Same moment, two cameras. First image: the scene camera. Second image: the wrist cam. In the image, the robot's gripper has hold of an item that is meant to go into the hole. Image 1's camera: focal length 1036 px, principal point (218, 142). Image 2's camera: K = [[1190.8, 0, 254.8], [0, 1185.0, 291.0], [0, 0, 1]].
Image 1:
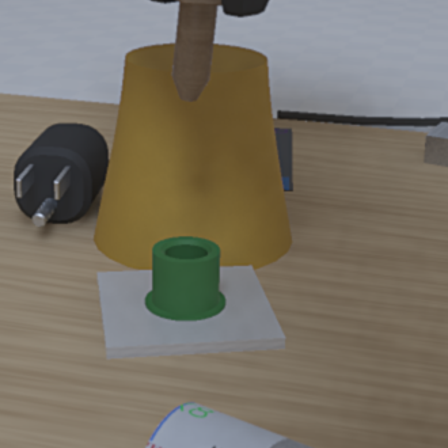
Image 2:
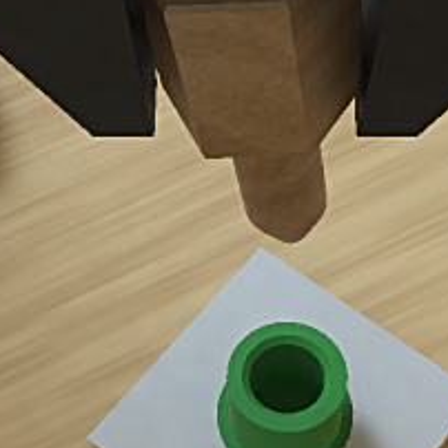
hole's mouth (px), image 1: (186, 249)
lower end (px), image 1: (188, 98)
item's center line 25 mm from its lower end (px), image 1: (198, 8)
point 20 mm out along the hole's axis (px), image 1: (187, 182)
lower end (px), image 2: (290, 227)
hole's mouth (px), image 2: (287, 375)
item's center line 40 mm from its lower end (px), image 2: (249, 14)
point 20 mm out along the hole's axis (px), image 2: (290, 319)
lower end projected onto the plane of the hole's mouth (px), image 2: (283, 371)
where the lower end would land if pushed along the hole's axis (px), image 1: (185, 250)
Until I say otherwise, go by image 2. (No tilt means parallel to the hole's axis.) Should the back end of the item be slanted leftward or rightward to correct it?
It should be slanted rightward.
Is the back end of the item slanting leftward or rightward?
It slants leftward.
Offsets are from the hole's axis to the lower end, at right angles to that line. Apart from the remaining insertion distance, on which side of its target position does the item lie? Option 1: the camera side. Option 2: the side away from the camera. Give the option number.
2
